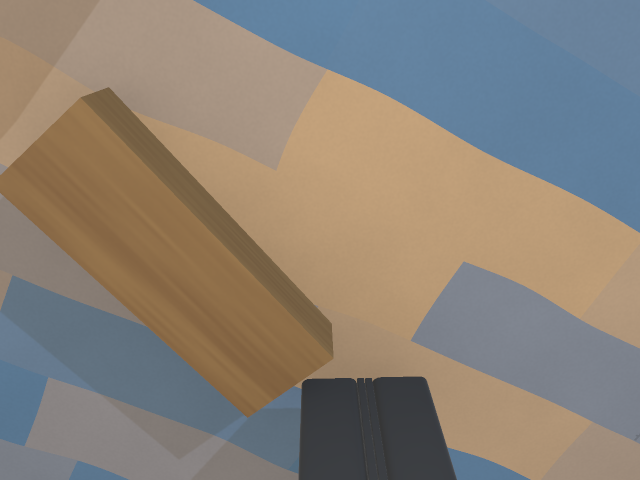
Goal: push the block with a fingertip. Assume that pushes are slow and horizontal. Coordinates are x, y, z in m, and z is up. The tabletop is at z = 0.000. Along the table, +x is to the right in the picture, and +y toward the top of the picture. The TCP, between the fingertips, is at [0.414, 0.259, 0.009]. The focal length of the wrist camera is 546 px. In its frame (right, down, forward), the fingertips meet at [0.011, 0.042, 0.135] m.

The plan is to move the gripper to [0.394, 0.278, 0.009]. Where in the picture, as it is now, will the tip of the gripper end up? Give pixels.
[280, 347]

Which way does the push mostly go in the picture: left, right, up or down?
left

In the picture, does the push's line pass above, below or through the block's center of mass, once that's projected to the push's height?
Through it

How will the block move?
It slides along with almost no turn.

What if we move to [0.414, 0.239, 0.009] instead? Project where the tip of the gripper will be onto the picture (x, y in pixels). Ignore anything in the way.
[361, 473]

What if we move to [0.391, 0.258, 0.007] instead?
[270, 411]
